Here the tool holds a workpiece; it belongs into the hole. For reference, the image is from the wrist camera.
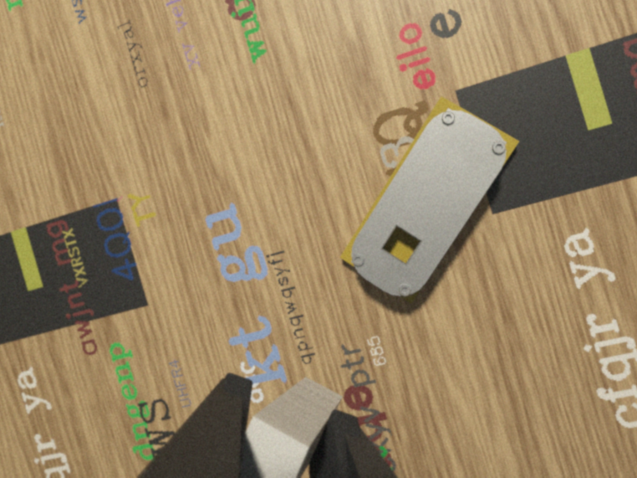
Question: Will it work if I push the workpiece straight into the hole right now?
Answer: Not yet. Tilt the workpiece's back end 16 deg toward the bottom of the picture, pivoting on its tip. Turn it 9 deg clockwise, as seen from its back end. Shift the workpiece 19.8 mm to the right and 30.2 mm toward the top of the picture. Then slide it straight in.

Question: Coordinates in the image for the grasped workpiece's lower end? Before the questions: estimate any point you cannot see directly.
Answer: (315, 406)

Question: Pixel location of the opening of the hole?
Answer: (401, 245)

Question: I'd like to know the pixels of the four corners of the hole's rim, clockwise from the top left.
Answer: (396, 226), (420, 241), (405, 264), (381, 249)

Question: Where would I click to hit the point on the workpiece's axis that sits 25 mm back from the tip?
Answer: (298, 425)

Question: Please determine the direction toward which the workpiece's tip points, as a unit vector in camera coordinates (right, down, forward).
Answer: [0.18, 0.22, 0.96]

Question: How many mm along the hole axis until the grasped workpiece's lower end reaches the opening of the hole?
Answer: Unclear when looking along the axis: roughly 71 to 96 mm. A side view would settle it.

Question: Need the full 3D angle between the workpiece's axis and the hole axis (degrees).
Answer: 16
